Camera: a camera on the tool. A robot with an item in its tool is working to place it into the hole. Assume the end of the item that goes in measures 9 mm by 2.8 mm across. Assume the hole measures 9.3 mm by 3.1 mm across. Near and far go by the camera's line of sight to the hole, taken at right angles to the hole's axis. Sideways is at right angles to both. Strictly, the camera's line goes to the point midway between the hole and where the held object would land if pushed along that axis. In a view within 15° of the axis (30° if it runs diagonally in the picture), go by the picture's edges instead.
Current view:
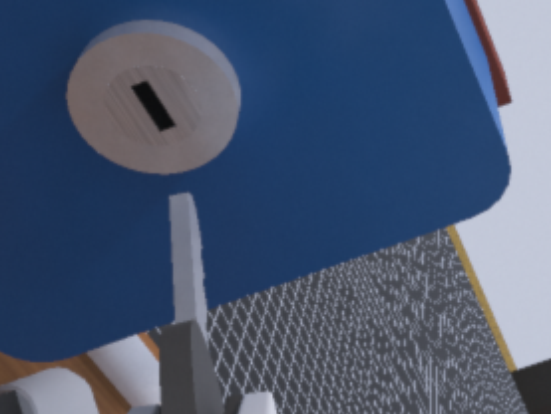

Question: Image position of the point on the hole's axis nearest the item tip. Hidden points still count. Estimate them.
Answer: (141, 139)
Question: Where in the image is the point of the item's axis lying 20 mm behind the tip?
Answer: (190, 292)
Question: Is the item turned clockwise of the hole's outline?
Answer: Yes.
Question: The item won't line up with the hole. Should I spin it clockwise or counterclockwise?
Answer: Spin it 16° counterclockwise.
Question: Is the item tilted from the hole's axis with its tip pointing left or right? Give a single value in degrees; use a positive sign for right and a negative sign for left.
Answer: -12
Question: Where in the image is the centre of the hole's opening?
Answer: (153, 106)
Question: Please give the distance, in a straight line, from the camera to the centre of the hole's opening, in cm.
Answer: 16.4 cm
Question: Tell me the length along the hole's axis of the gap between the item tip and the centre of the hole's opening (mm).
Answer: 10.1
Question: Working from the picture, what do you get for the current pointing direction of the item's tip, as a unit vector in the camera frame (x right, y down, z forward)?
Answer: [-0.29, -0.60, 0.74]
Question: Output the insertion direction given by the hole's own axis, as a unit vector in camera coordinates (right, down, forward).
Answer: [-0.12, -0.54, 0.84]
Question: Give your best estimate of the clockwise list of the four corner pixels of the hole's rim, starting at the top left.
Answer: (129, 86), (147, 79), (177, 125), (159, 132)
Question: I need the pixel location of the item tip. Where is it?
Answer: (184, 203)
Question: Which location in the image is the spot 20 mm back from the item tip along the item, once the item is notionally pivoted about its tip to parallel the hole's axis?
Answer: (161, 285)
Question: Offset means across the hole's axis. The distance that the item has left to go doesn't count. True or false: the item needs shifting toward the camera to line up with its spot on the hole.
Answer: True
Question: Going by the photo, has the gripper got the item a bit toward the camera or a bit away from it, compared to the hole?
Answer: A bit away from the camera, 9.5 mm.
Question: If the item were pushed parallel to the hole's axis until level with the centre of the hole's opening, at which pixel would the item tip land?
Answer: (194, 168)
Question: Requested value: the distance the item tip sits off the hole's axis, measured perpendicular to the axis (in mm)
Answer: 13.0
